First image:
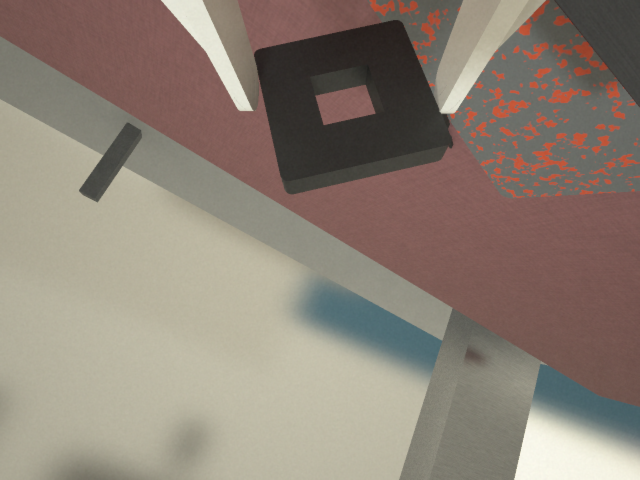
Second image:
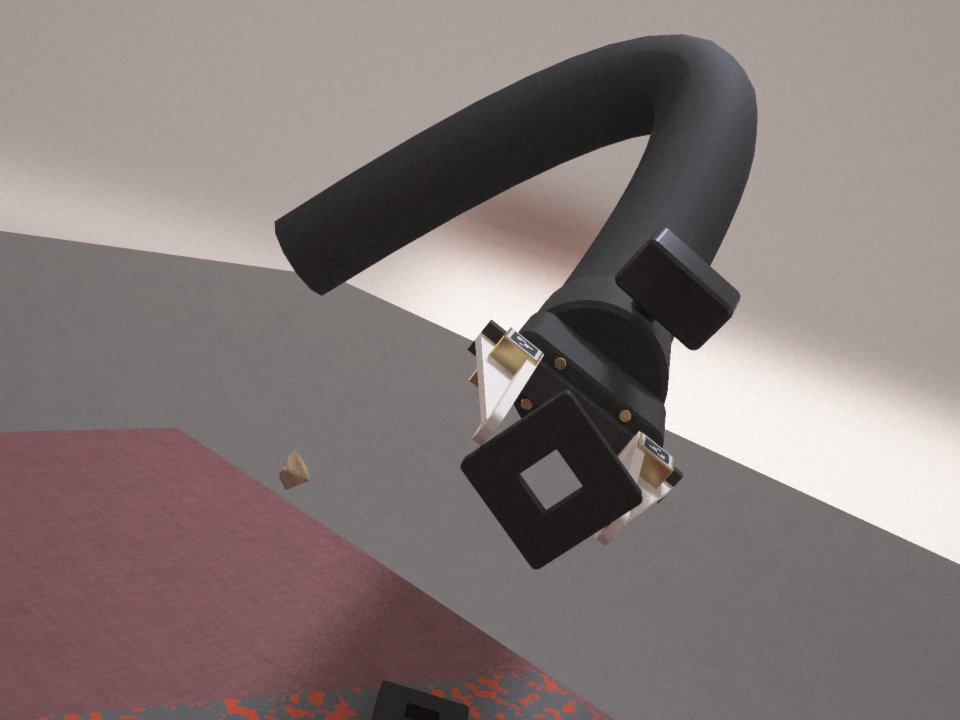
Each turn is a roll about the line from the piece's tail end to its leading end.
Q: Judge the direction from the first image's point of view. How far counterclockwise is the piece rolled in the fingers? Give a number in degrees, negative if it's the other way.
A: 16
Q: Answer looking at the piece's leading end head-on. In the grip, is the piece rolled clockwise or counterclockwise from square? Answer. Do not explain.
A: clockwise
